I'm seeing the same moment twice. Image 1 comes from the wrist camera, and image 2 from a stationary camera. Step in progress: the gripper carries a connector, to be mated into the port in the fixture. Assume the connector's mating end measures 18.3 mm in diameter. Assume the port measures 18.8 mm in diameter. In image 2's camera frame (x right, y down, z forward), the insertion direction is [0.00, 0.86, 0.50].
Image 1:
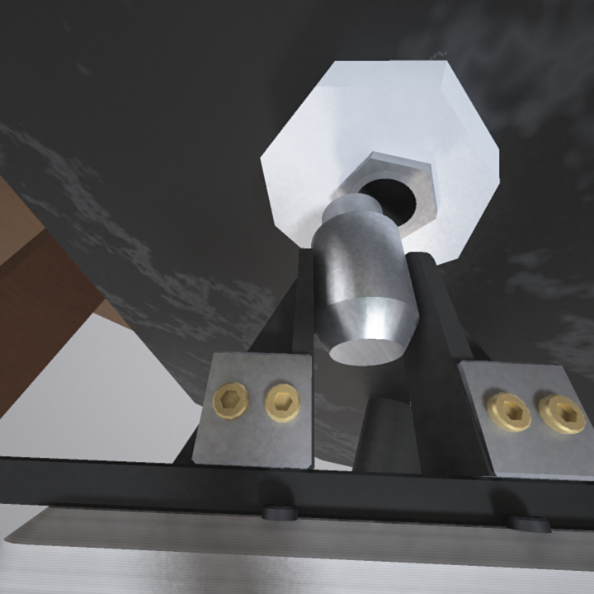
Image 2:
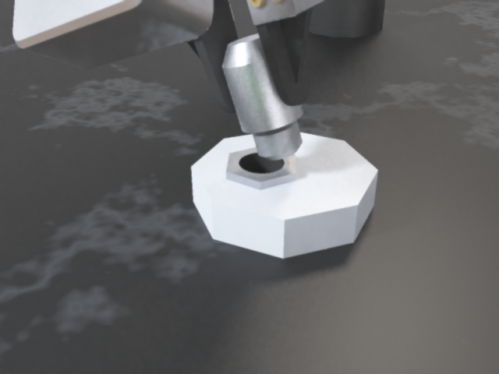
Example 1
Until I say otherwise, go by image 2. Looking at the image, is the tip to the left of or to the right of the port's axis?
Right
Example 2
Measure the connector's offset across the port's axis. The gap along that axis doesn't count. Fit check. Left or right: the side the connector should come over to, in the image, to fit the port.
Left
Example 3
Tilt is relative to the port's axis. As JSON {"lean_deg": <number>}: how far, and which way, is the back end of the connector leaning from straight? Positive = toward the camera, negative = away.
{"lean_deg": -9}
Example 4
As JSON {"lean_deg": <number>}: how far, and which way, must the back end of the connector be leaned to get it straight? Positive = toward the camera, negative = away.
{"lean_deg": 9}
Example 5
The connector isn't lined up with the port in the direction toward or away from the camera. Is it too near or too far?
Too near
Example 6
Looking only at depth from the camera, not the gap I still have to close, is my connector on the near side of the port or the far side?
It's on the near side.
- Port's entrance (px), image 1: (384, 205)
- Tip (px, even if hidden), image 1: (350, 212)
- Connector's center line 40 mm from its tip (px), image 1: (363, 326)
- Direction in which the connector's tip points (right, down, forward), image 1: [0.04, -0.84, 0.54]
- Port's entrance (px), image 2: (261, 162)
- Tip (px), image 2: (282, 153)
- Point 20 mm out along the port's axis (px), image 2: (261, 117)
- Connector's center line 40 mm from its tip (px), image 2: (253, 56)
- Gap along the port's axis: 6.4 mm
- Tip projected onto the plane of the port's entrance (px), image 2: (281, 167)
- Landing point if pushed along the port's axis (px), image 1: (355, 200)
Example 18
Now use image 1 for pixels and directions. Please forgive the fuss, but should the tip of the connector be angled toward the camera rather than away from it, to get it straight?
Yes
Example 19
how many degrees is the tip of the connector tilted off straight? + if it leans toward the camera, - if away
-2°
